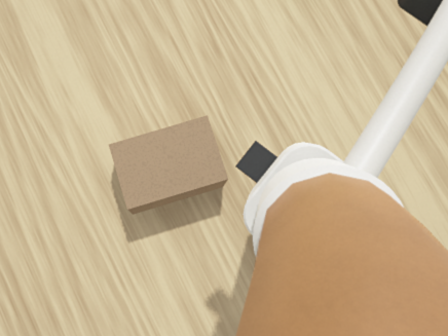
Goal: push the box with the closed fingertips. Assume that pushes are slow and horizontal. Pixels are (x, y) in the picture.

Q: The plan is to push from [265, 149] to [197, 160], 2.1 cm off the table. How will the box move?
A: It slides along with almost no turn.
